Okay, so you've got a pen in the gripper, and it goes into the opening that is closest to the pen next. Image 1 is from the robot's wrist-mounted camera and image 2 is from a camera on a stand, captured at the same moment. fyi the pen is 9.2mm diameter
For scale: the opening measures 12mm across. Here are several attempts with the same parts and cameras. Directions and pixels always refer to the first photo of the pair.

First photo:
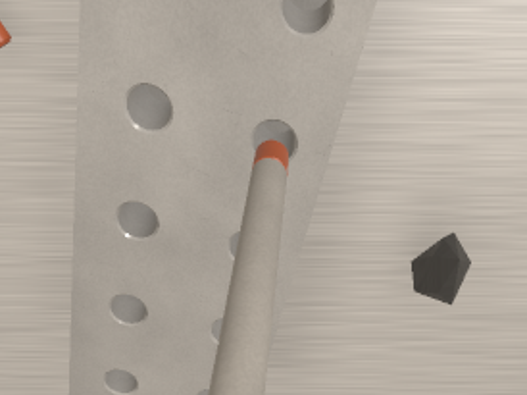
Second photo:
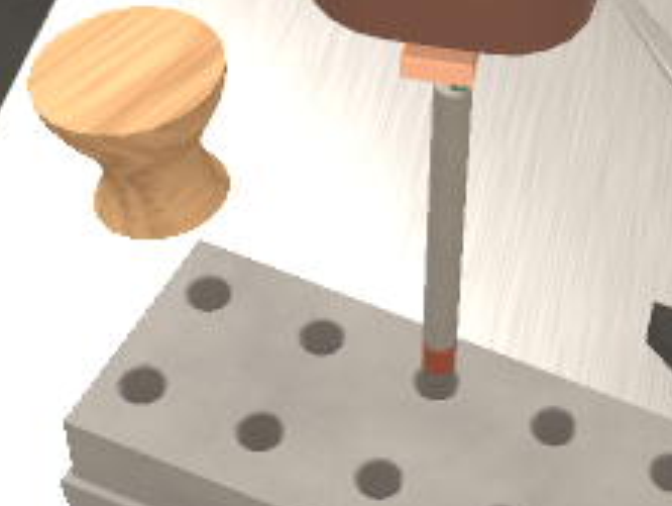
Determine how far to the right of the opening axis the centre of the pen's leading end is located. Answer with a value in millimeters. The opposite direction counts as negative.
0.0
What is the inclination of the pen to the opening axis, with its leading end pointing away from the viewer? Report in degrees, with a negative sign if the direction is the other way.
0
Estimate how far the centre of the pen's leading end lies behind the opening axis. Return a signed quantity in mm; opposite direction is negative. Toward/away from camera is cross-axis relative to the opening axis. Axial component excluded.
0.0

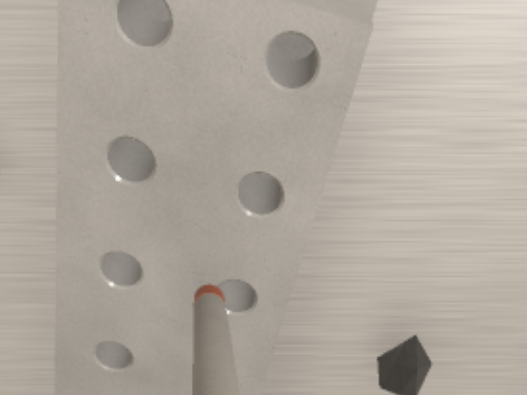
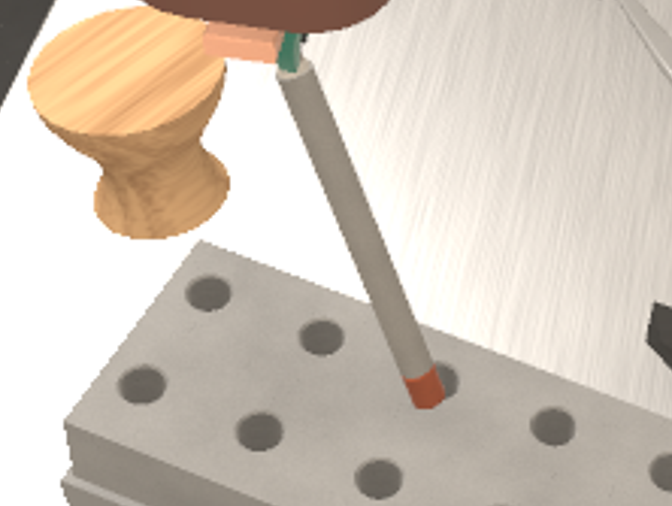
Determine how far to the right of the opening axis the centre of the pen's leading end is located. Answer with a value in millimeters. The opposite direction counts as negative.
-7.8
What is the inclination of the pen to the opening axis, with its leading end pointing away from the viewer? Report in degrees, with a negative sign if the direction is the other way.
23
